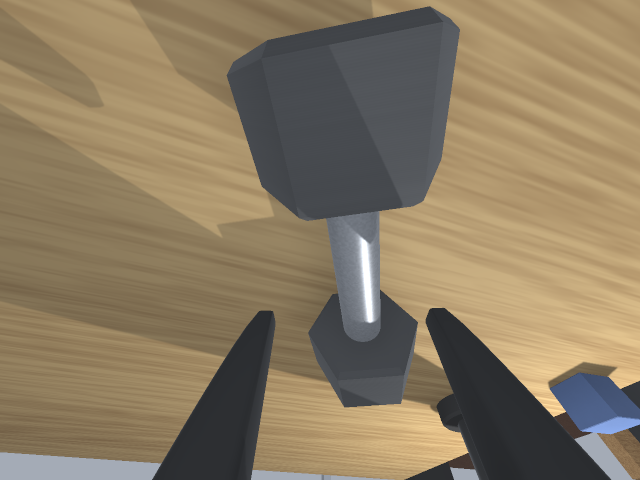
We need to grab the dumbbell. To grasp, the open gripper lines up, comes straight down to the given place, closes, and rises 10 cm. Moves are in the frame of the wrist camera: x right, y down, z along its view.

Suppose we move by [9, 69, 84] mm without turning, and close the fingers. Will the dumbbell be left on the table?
Yes
